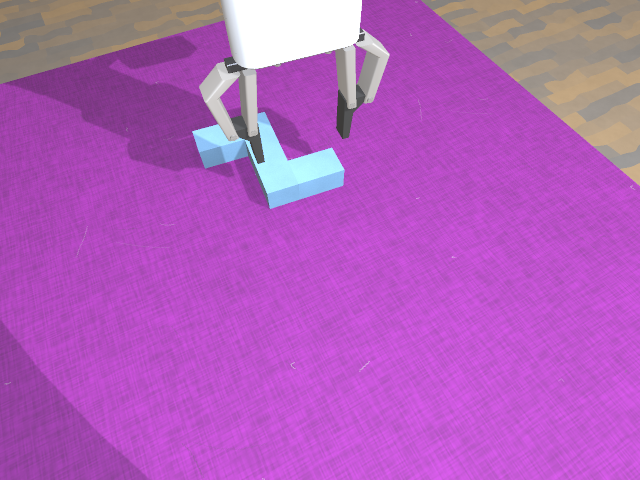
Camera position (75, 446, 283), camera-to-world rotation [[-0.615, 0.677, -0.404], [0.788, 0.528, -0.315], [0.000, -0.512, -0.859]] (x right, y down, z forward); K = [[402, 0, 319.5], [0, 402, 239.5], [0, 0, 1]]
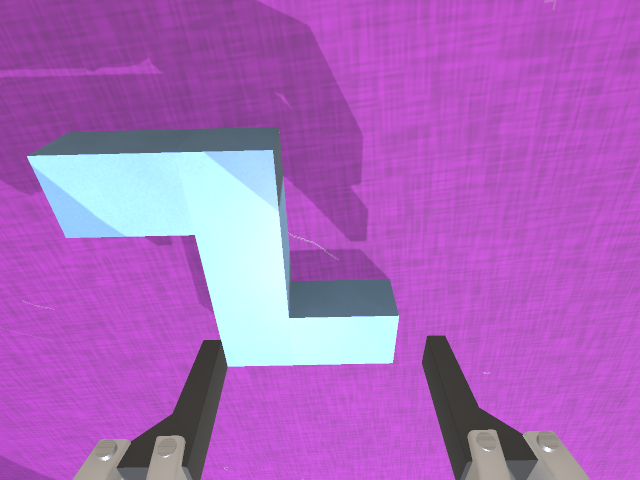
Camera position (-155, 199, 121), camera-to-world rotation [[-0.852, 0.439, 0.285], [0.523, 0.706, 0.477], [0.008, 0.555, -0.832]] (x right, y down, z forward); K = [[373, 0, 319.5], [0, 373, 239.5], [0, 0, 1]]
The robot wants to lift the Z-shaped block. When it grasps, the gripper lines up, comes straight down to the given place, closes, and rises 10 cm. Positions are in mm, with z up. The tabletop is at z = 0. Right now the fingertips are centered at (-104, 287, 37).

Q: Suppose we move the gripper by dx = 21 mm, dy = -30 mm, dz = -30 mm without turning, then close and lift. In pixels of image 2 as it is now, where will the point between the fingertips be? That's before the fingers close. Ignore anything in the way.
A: (235, 264)

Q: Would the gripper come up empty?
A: No.
